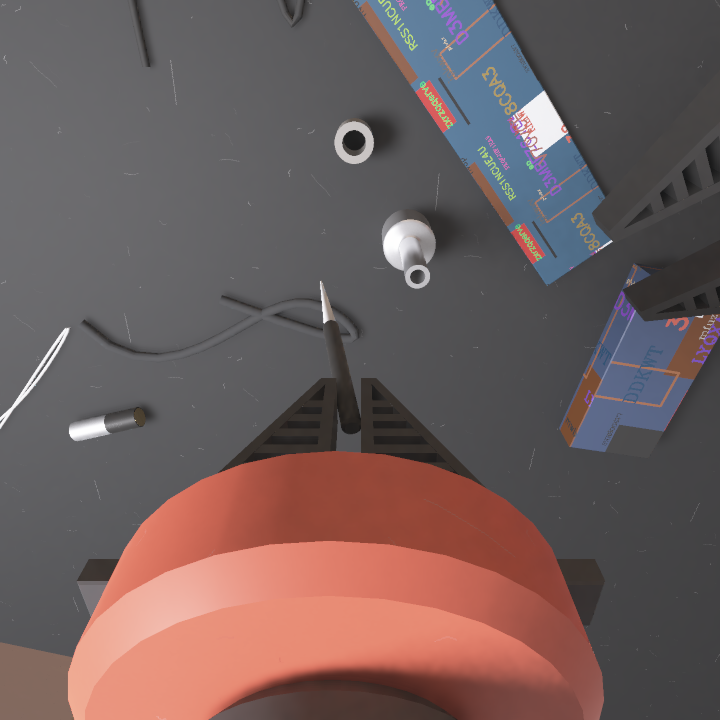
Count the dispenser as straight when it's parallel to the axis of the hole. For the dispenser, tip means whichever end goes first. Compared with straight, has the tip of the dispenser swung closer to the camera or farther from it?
closer
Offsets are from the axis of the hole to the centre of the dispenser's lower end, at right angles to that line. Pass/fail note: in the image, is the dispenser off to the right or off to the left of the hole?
Off to the left
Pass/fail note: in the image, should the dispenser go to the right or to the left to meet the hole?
To the right
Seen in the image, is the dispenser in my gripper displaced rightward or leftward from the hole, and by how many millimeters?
Leftward, 44.8 mm
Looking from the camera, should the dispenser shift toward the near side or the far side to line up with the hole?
Far side
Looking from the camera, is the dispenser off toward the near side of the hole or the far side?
Near side
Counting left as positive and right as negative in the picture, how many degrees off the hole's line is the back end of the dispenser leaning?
-8°
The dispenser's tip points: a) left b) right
a
